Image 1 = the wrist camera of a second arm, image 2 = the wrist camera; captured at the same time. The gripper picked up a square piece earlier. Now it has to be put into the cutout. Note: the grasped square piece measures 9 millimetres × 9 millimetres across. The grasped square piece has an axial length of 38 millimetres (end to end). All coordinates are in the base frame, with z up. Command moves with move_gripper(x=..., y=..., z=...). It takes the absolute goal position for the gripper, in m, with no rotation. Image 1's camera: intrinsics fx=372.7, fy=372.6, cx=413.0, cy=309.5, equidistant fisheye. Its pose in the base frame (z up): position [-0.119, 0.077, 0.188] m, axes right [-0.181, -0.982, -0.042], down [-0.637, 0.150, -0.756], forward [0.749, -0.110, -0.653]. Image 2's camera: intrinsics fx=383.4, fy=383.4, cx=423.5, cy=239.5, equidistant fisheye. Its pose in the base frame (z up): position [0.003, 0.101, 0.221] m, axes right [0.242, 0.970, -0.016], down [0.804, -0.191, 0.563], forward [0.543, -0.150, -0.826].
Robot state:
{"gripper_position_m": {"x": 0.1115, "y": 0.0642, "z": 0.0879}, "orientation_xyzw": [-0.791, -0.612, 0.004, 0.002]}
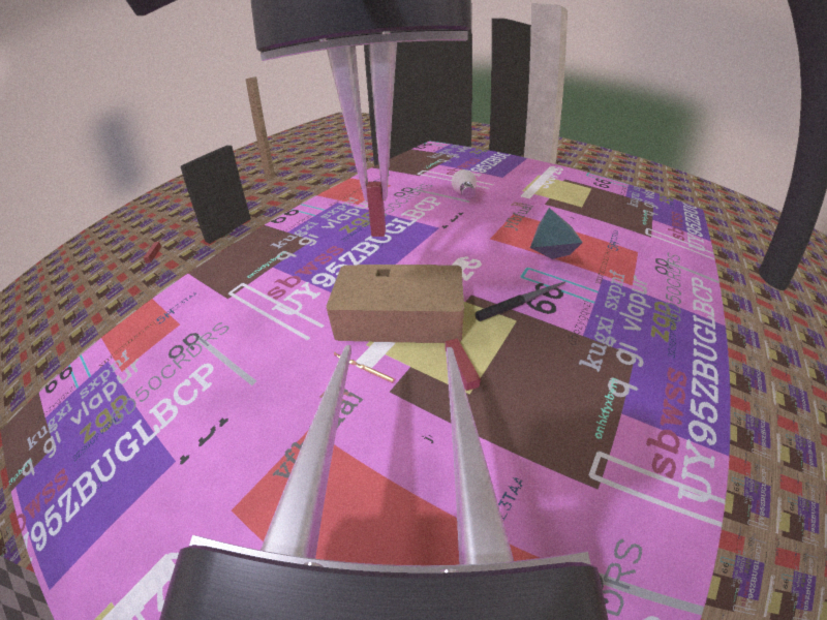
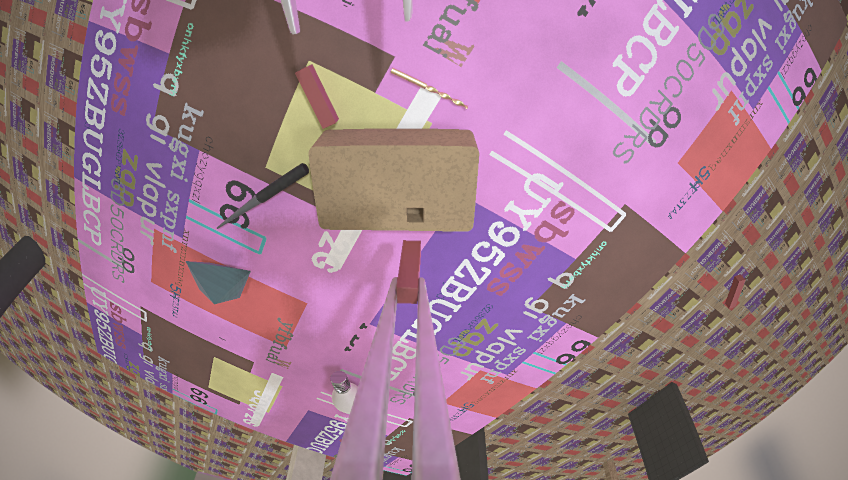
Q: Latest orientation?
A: [-0.791, -0.612, 0.004, 0.002]
